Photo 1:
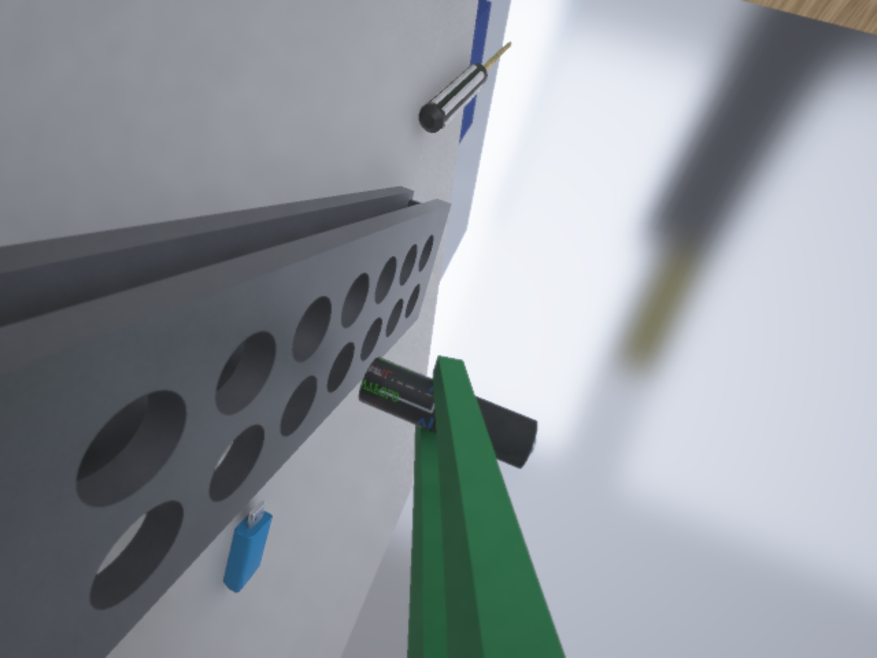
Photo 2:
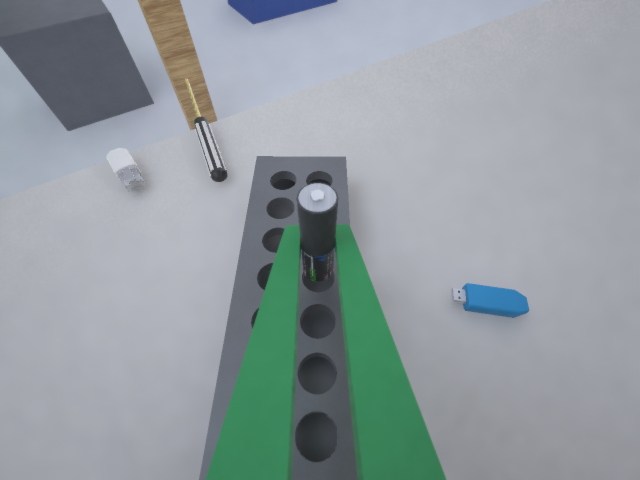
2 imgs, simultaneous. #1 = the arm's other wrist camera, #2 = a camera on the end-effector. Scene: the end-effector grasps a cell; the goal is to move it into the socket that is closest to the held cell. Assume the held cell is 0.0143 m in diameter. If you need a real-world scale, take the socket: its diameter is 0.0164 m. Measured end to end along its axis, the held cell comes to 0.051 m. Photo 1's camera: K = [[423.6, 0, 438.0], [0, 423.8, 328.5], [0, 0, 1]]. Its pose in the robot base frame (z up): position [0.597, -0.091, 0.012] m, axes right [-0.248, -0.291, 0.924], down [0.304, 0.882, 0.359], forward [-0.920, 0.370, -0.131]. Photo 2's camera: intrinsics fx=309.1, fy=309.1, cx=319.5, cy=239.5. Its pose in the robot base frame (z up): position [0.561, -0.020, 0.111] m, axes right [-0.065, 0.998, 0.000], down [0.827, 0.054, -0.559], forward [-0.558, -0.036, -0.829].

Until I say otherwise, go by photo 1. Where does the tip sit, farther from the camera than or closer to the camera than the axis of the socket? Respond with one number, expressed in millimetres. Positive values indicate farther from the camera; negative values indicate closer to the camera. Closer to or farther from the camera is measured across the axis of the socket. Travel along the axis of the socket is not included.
0.0
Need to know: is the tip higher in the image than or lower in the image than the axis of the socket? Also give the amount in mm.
0.0 mm
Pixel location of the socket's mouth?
[341, 367]
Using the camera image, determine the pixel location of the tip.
[368, 378]
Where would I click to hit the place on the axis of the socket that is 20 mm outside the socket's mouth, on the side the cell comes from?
[402, 392]
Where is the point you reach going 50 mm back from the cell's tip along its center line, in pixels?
[529, 444]
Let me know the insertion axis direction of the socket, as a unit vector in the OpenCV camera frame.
[-0.92, -0.36, 0.13]
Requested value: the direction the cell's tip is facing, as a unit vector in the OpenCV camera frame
[-0.92, -0.36, 0.13]
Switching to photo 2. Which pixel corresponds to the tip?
[318, 268]
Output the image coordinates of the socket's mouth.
[318, 277]
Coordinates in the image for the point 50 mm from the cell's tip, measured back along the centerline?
[317, 197]
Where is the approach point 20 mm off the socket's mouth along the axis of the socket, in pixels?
[318, 256]
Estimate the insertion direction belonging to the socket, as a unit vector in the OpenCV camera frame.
[0.00, 0.56, 0.83]
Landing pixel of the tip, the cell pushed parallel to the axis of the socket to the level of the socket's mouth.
[318, 277]
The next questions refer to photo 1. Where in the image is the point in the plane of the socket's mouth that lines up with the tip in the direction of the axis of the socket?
[341, 367]
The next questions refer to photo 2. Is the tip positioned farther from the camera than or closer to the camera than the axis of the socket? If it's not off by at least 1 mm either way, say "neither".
neither
